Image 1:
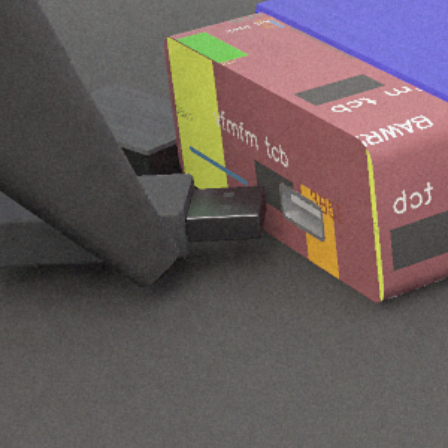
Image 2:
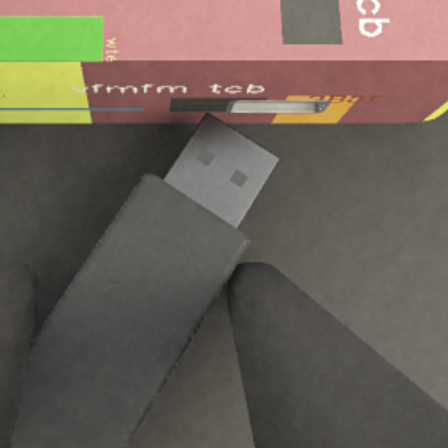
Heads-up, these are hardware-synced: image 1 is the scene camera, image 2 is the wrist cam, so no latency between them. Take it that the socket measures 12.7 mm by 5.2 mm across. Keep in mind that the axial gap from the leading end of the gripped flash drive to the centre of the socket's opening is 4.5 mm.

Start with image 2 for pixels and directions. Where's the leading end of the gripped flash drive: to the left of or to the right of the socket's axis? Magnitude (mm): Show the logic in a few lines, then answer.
Tip at (241, 138), socket at (277, 107)
Gap along the axis ≈ 4.5 mm
Pushed straight in, it lands at (240, 107)
Its miss has a component of 37.0 px to the left
Scale that way ≈ 7.08 px/mm
Offset = 37.0 / 7.08 = 5.2 mm
Answer: left, 5.2 mm
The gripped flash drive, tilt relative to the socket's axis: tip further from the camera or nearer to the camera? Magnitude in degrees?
further, 7°
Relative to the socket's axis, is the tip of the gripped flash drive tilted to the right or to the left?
right
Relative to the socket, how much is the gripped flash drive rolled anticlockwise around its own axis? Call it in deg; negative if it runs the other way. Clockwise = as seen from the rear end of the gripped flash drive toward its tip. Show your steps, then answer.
Across its tip, its midline runs from (205, 115) to (278, 161)
Matched to the socket, that would run from (205, 115) to (278, 161)
So it's rolled about 0°
Answer: 0
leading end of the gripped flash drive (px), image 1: (263, 211)
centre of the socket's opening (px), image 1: (302, 212)
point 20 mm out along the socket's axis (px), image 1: (193, 247)
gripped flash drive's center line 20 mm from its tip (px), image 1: (141, 217)
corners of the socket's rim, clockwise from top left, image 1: (281, 186), (320, 209), (323, 238), (284, 214)
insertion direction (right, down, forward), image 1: [0.80, -0.28, 0.54]
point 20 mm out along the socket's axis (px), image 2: (286, 250)
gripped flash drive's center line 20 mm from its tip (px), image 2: (164, 259)
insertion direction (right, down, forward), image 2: [0.00, -0.94, 0.33]
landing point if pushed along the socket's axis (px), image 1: (286, 204)
